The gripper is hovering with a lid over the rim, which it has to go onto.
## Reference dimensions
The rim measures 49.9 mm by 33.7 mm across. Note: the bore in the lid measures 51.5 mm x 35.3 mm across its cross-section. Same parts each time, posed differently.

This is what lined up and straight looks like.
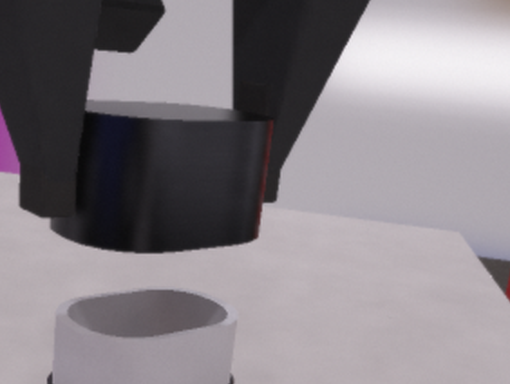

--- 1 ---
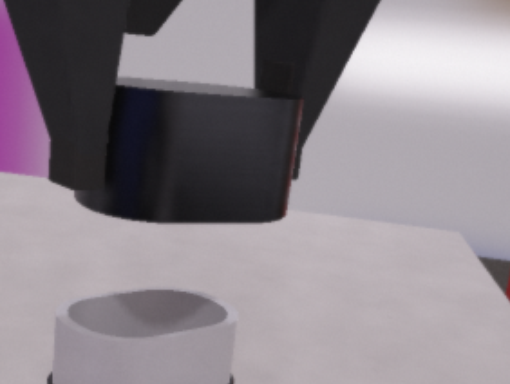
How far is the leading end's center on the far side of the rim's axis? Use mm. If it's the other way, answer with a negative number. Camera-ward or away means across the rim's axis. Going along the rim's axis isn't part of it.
5.0
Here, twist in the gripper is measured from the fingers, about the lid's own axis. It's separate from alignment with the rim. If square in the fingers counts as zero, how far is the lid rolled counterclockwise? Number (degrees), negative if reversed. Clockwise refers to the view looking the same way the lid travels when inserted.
-14.1
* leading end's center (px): (181, 204)

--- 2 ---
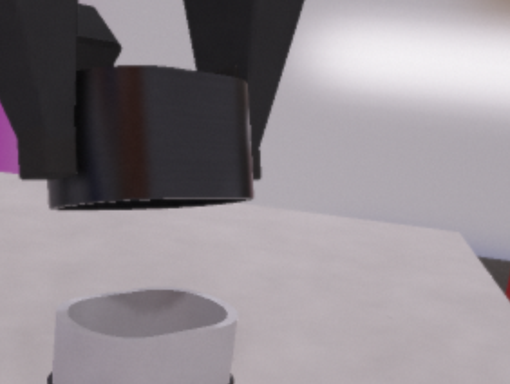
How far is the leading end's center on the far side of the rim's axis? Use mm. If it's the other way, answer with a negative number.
3.2
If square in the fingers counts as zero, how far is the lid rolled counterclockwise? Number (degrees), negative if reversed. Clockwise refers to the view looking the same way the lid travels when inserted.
0.0
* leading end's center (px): (154, 204)

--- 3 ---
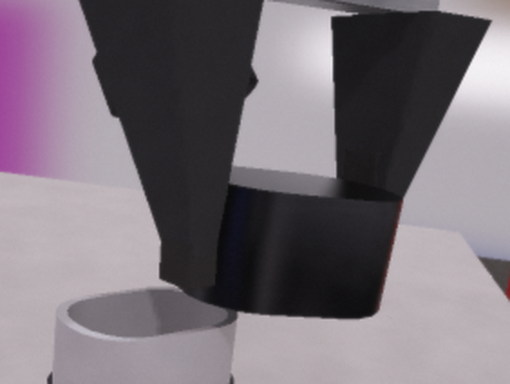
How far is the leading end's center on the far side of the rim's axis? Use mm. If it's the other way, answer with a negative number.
8.2
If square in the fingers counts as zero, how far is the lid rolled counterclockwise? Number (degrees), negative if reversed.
-23.1
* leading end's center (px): (275, 292)

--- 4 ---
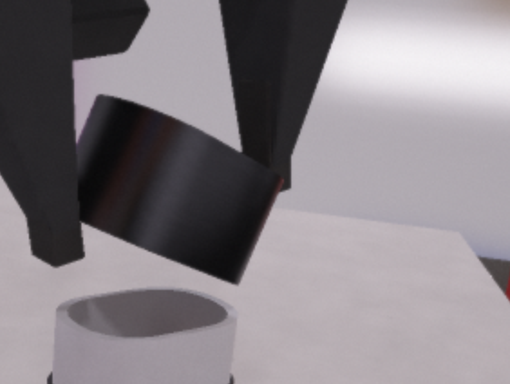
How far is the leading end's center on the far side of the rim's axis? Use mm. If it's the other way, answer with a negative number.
2.4
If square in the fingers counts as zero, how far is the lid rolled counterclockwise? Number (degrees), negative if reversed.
-0.4
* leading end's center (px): (147, 247)

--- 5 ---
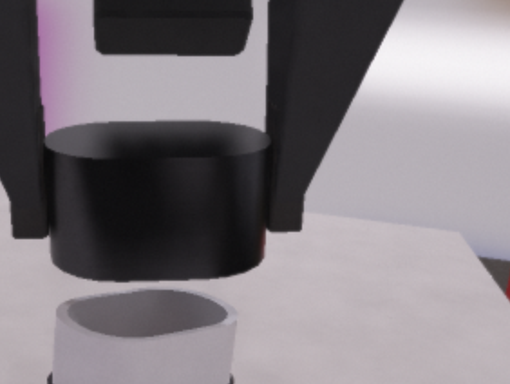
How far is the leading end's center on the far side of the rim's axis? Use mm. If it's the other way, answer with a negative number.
2.8
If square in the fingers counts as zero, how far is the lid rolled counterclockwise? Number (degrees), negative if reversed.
0.0
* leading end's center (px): (157, 251)

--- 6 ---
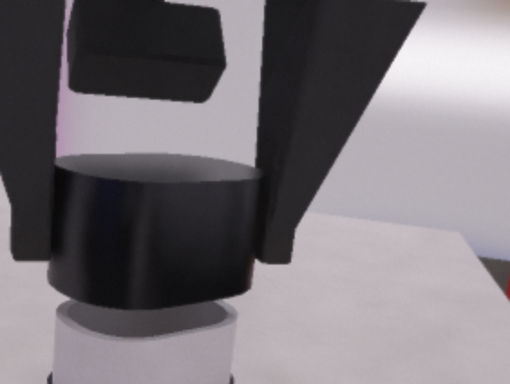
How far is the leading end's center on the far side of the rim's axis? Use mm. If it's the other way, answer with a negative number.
0.7
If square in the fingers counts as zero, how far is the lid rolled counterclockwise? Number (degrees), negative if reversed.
20.9
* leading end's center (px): (152, 280)

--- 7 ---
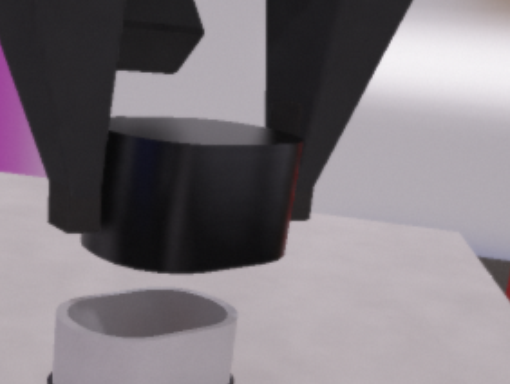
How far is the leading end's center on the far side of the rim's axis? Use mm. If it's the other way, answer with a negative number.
2.0
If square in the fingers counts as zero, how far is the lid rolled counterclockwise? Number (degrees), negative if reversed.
6.7
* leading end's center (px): (184, 245)
